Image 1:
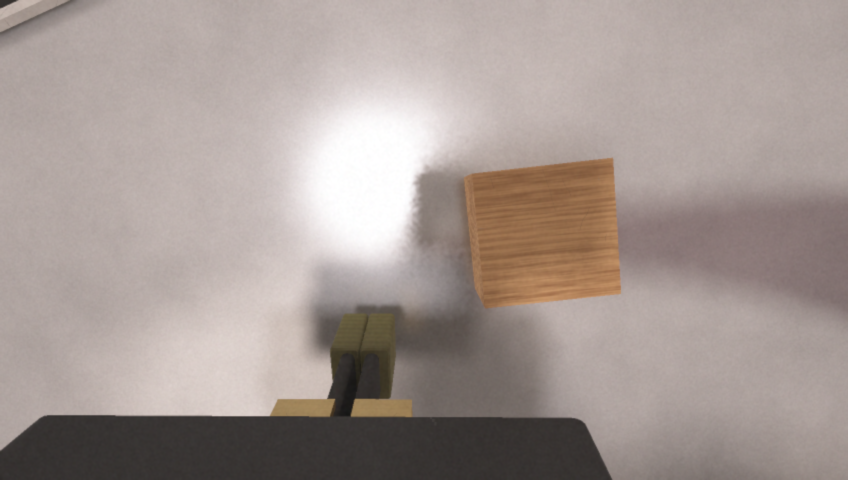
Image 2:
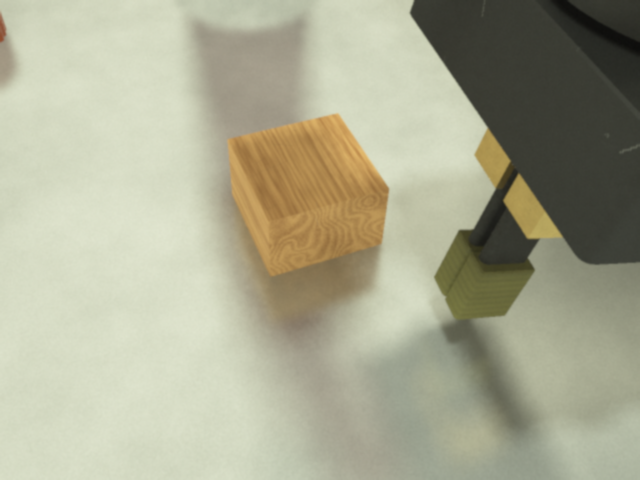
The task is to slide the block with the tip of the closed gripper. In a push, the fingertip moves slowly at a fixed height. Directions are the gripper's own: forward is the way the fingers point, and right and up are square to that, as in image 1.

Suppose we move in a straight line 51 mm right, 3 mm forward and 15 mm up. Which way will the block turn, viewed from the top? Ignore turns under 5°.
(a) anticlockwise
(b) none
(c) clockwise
a
